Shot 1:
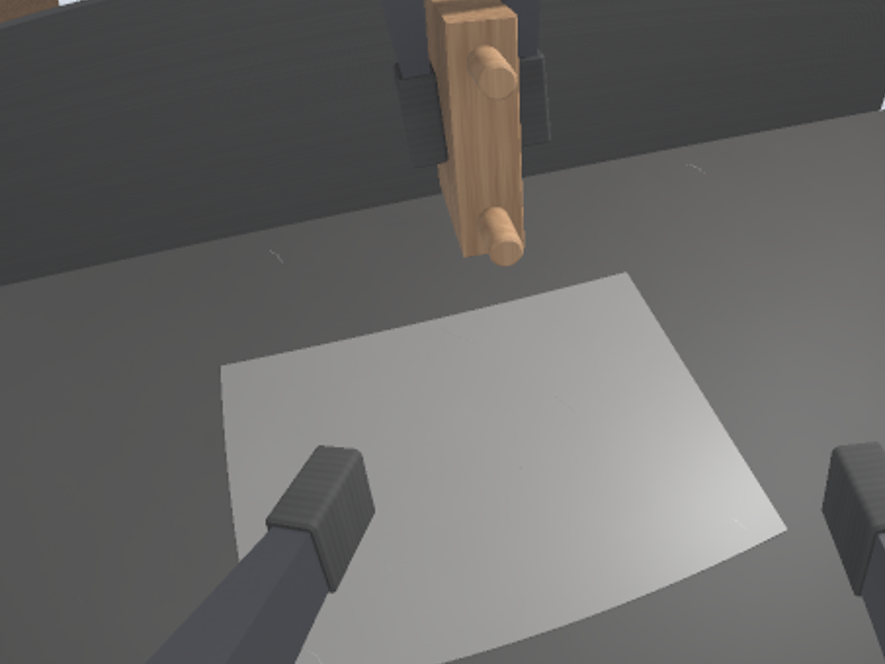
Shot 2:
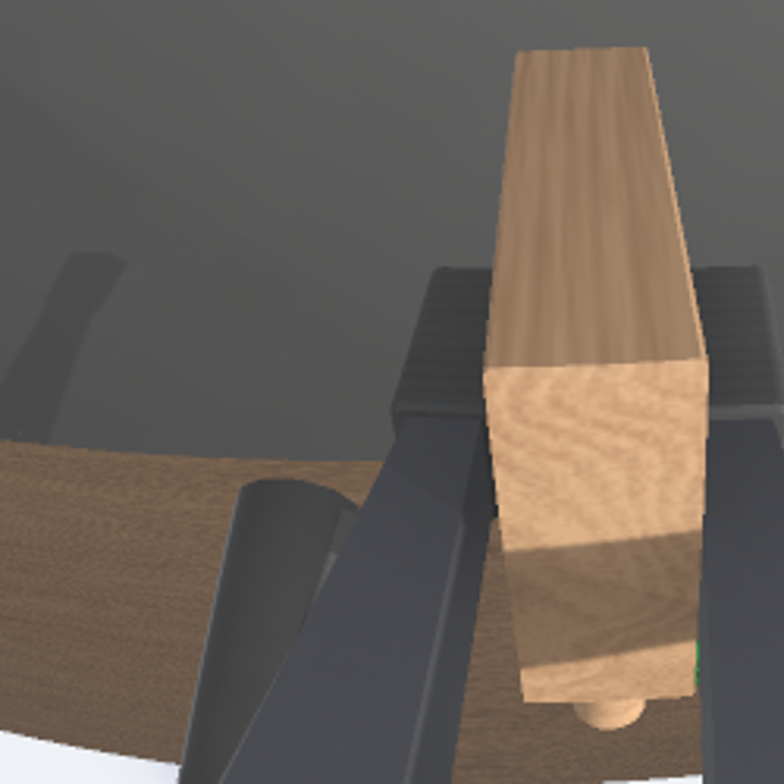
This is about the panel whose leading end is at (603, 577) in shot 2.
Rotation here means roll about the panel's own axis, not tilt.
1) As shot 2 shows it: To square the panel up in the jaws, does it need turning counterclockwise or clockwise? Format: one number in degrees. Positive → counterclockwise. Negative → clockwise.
-4

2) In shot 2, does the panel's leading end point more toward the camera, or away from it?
away

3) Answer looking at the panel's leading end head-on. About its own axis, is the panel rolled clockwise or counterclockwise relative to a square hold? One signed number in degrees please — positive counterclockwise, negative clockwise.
-4
